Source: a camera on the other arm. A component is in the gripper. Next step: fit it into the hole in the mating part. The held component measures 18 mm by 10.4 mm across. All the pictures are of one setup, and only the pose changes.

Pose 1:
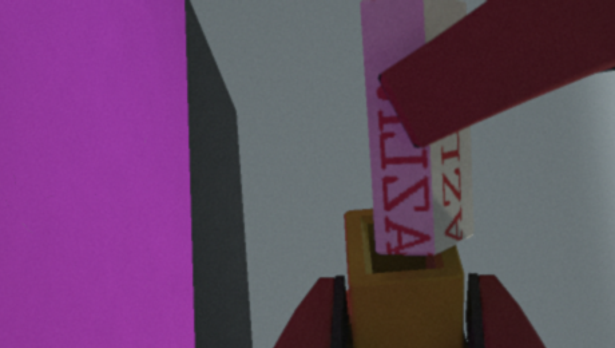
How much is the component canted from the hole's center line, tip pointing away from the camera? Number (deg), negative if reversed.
-20.5
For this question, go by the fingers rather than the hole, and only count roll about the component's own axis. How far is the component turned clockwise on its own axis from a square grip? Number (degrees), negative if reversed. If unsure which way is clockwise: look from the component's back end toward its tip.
28.7
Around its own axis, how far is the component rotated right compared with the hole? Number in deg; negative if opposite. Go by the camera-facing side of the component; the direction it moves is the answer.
-28.7
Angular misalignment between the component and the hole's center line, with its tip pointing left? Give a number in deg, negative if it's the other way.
-1.3
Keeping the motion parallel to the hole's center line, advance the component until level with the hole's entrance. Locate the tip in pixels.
(427, 263)

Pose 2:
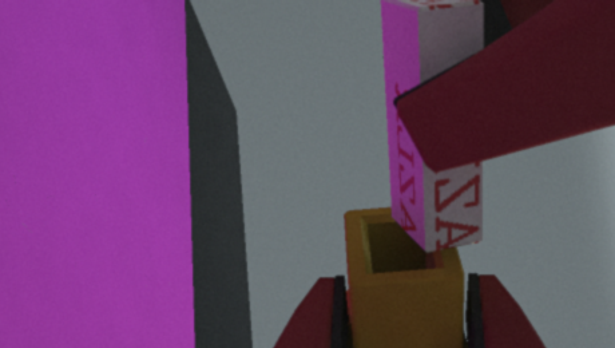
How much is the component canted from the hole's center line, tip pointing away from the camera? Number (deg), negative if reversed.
-7.3
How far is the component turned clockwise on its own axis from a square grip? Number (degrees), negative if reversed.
-14.4
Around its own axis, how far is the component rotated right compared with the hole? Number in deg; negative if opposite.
14.4
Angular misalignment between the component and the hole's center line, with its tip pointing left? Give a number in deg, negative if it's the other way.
-0.6
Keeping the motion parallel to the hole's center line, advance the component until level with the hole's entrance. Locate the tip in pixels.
(435, 237)

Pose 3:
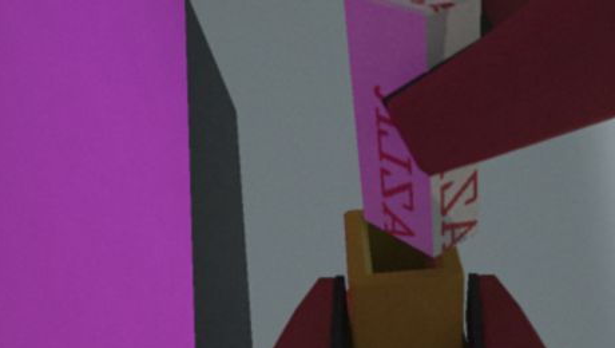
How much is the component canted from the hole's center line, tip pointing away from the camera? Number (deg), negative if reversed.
1.8
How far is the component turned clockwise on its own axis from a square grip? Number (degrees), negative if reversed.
-28.2
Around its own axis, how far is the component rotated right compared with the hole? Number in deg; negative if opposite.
35.9
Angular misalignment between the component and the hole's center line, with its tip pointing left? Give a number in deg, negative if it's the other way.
-1.1
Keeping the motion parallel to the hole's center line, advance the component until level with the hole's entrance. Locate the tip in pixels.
(420, 253)

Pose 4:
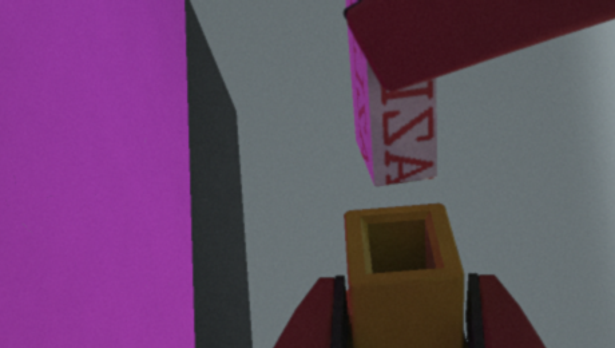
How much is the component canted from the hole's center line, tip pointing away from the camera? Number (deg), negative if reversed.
1.5
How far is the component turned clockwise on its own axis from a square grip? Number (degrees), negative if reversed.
-6.1
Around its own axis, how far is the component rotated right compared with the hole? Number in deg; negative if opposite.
7.1
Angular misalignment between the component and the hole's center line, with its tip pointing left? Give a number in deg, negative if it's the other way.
-0.1
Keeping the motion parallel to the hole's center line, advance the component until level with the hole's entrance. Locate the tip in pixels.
(398, 240)

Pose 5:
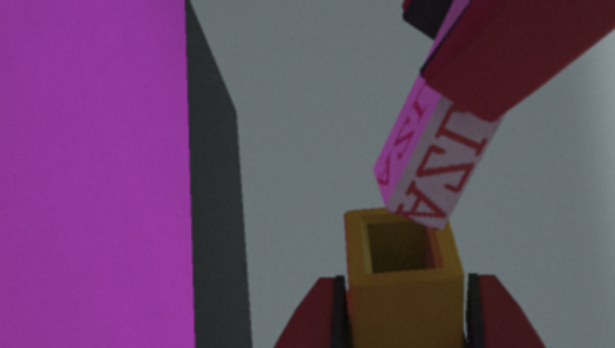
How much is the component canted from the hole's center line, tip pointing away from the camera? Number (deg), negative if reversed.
-8.6
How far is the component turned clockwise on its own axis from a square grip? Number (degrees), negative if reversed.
3.2
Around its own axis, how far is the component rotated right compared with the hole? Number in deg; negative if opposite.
2.1
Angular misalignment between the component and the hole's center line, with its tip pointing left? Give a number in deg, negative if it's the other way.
28.4
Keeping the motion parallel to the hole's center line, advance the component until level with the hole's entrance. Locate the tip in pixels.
(406, 251)

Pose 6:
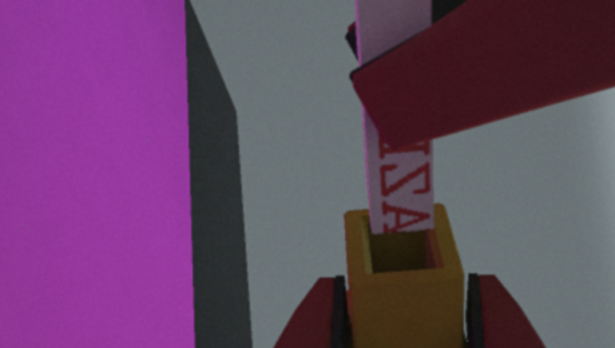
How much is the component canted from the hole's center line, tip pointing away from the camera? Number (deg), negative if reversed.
0.0
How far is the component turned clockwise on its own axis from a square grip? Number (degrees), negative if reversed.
0.0
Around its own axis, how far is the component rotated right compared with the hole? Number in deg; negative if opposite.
0.0
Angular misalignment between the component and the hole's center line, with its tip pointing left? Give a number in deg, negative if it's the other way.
0.0
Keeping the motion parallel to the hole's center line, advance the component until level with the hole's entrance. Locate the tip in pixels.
(399, 240)

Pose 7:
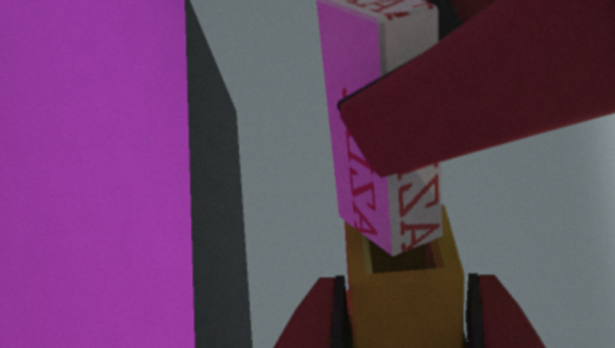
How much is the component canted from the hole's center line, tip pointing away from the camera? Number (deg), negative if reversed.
0.3
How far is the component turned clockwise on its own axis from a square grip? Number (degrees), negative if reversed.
-28.8
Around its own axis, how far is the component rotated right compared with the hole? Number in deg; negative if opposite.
28.8
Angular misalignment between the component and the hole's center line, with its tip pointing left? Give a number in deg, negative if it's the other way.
-0.8
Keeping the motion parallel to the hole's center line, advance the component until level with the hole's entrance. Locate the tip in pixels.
(389, 241)

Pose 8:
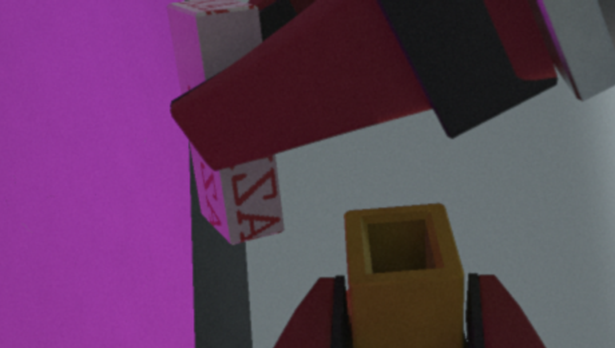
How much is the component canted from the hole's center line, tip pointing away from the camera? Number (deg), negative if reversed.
-6.8
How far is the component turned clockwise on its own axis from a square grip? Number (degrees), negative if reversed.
-24.3
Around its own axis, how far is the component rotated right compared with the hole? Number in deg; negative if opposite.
24.4
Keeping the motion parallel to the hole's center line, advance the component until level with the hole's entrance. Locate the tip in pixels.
(243, 230)
